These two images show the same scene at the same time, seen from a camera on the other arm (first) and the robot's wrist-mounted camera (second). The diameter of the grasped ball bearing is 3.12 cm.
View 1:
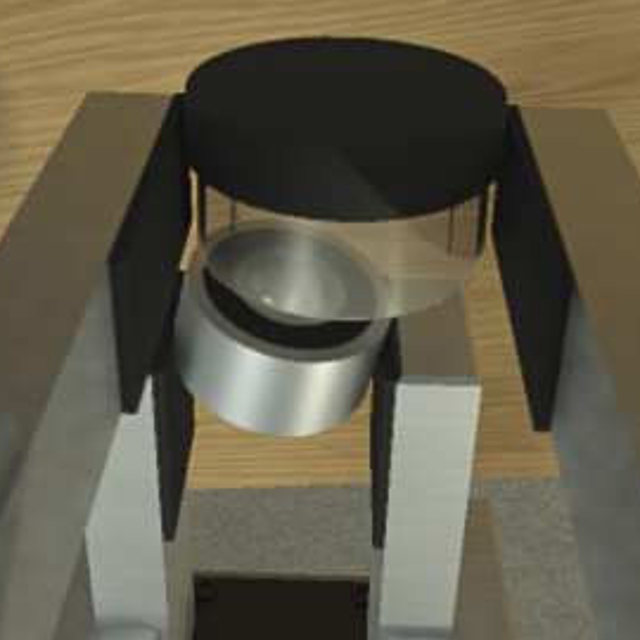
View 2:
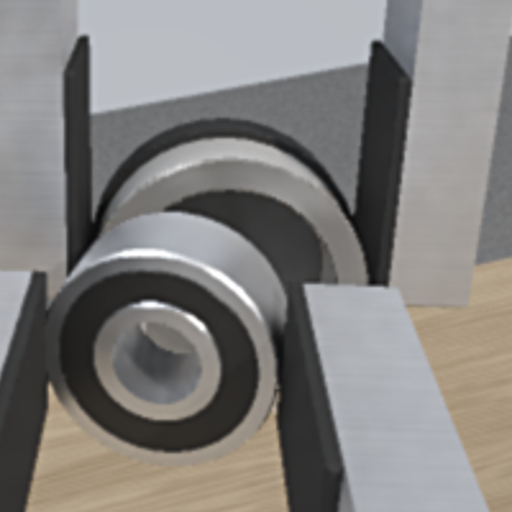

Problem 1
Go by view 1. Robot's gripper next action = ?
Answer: Swing the grasped ball bearing's back end 11.8° right and 6.3° to the near side, pivoting on its leading end. Move the grasped ball bearing 7.2 mm right. Then push it straight in.
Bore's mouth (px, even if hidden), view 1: (340, 236)
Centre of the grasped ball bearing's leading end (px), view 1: (290, 283)
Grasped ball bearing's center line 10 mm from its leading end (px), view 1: (276, 336)
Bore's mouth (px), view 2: (227, 294)
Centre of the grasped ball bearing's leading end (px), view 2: (178, 315)
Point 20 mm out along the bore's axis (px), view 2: (234, 351)
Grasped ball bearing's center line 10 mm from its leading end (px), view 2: (162, 351)
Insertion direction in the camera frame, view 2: [0.03, -0.23, 0.97]
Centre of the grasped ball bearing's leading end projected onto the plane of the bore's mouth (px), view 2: (178, 294)
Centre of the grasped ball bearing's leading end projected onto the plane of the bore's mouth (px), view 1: (291, 233)
